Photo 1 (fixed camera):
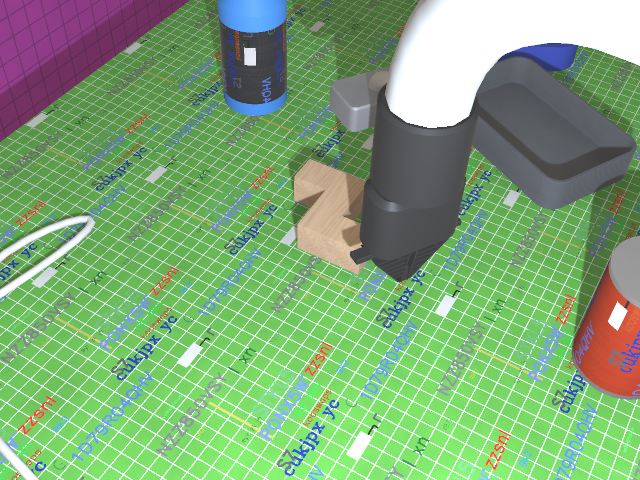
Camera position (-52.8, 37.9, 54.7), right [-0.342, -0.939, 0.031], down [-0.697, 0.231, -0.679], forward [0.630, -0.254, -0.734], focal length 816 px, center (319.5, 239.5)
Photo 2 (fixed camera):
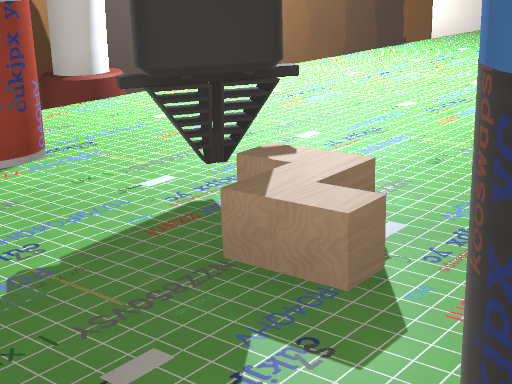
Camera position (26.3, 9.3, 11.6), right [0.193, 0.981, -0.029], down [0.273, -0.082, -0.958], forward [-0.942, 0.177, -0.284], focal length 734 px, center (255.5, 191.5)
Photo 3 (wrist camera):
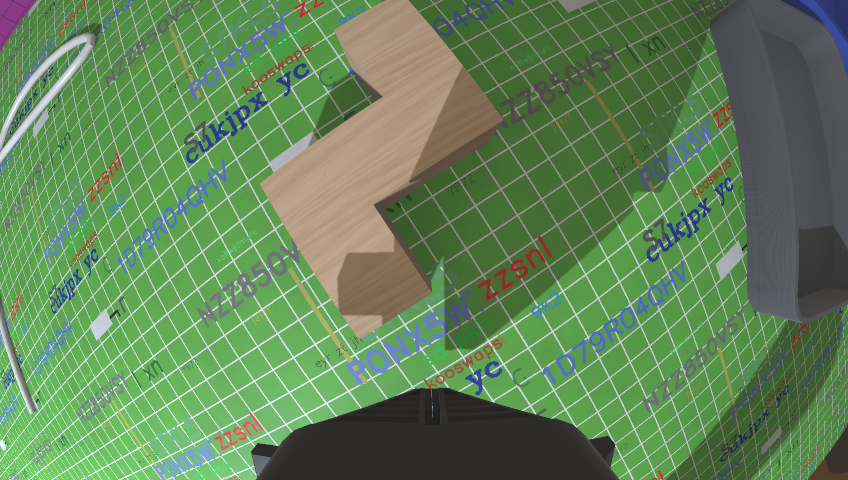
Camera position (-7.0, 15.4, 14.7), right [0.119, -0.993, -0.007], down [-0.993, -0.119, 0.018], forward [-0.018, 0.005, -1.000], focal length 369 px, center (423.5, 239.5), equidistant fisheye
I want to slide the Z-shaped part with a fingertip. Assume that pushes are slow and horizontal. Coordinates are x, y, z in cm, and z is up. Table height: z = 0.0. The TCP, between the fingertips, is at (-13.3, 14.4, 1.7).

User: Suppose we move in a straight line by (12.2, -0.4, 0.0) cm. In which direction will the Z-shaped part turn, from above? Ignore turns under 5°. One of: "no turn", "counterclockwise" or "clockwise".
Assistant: counterclockwise
